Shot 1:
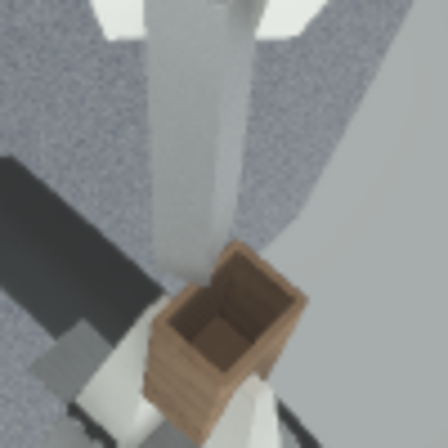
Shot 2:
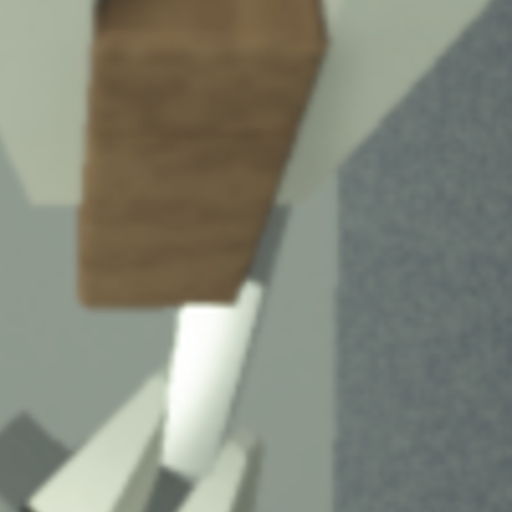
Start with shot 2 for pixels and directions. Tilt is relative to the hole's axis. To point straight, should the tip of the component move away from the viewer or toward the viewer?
toward
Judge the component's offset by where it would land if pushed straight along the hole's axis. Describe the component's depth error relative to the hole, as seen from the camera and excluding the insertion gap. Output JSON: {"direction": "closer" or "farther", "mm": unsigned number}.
{"direction": "farther", "mm": 5.5}
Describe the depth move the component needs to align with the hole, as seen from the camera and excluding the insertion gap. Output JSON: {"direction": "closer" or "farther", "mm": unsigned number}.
{"direction": "closer", "mm": 5.5}
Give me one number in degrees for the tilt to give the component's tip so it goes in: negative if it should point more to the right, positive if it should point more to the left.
-3°
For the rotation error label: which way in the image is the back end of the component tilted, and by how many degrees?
Right, 3°
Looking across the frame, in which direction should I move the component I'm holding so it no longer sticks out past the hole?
To the left.
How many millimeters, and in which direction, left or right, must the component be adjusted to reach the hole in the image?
10.3 mm, left
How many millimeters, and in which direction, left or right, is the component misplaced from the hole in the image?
10.3 mm, right
